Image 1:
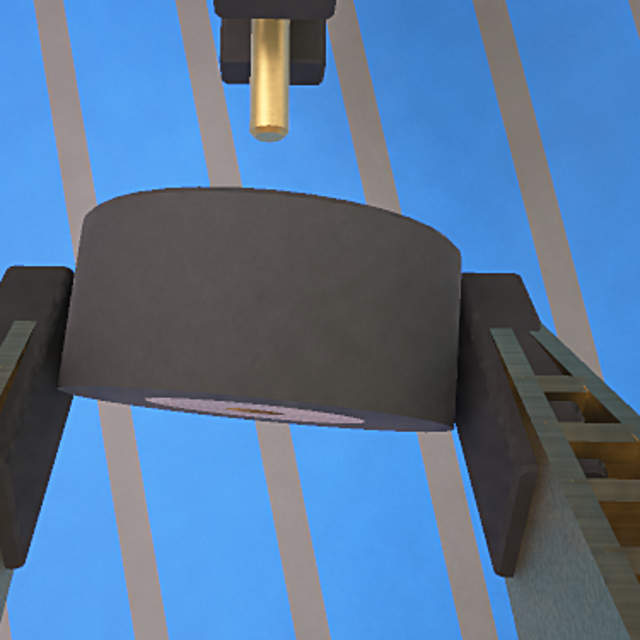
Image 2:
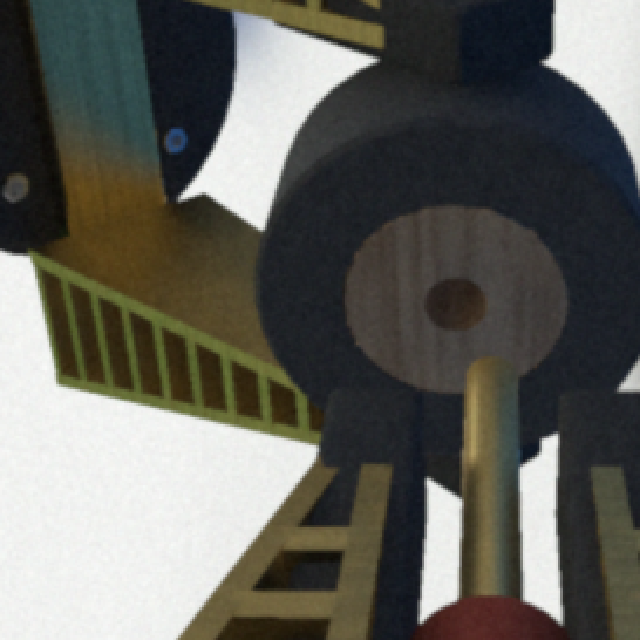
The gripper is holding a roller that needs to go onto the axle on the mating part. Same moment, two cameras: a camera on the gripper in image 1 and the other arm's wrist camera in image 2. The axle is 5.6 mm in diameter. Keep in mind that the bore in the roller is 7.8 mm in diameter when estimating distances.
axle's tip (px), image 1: (269, 137)
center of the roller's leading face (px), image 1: (271, 243)
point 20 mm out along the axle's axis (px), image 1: (267, 275)
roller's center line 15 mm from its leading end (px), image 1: (260, 356)
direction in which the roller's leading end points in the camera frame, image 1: [0.10, -0.96, 0.25]
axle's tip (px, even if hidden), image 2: (492, 374)
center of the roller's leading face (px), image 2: (455, 305)
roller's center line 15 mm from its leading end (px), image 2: (458, 242)
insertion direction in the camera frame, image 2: [-0.01, 0.50, -0.86]
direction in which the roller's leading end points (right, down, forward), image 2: [-0.01, 0.57, -0.82]
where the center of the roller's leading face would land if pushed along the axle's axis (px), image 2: (451, 377)
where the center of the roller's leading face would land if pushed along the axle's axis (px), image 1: (272, 125)

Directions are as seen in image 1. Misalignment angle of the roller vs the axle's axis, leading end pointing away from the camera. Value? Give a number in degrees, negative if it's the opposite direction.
0

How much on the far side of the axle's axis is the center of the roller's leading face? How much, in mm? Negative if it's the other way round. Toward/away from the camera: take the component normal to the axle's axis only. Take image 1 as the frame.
-4.5

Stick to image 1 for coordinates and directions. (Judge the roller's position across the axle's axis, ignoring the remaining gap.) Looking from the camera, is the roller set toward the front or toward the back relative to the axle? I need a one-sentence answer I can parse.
It is set toward the front.

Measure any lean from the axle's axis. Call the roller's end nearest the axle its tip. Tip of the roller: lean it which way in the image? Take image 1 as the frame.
Left
